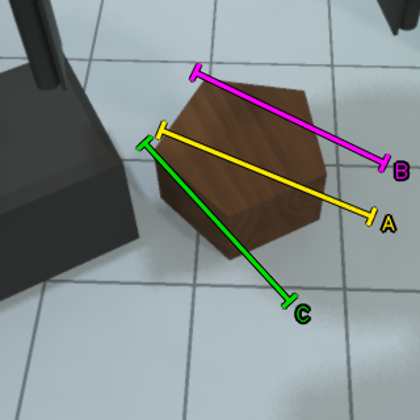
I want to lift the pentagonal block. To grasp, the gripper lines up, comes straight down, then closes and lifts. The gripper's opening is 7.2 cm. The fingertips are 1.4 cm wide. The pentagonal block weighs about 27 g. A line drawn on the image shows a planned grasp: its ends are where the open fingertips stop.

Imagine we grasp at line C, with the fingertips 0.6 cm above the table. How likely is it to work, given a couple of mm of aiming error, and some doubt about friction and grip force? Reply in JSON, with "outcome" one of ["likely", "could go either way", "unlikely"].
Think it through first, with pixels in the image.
Open fingertips: (144, 143) and (289, 301)
Way in: clear.
The fingers overlap it by 2.0 cm from their tips.
Width at the pads: 3.8 cm
Once gripped, the pads press on it about 20° from head-on.
Weight: about 27 g
Center of mass: (243, 164), 1.8 cm horizontally from the middle of where it's gripped
The pads can hold that.
Answer: {"outcome": "likely"}
